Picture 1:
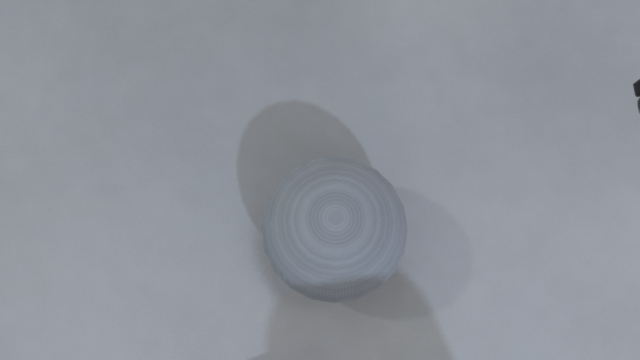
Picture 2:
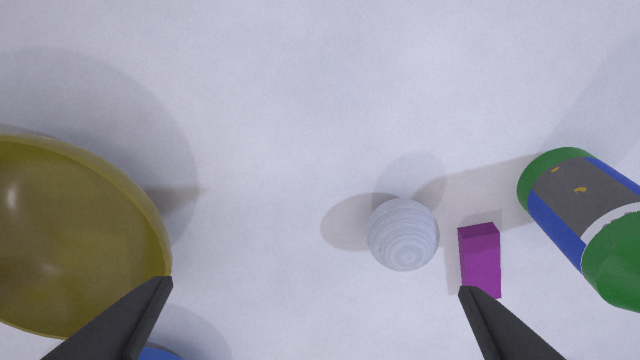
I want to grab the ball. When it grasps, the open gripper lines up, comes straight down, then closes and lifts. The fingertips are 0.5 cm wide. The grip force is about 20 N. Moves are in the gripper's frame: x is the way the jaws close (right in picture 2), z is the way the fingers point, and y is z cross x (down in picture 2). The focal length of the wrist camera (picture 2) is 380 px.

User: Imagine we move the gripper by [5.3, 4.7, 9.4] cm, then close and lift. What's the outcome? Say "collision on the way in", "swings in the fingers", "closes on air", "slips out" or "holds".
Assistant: holds

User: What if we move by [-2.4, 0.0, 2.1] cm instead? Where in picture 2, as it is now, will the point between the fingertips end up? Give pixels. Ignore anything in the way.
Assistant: [254, 242]
